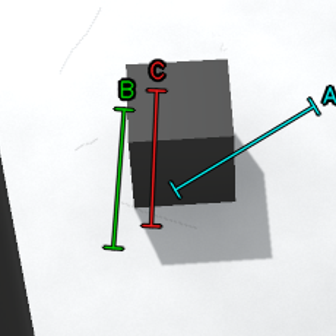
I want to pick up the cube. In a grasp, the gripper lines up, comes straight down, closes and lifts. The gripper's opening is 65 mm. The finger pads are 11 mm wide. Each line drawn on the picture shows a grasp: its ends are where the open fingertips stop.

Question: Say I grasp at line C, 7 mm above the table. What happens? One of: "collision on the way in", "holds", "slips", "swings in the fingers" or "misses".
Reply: holds
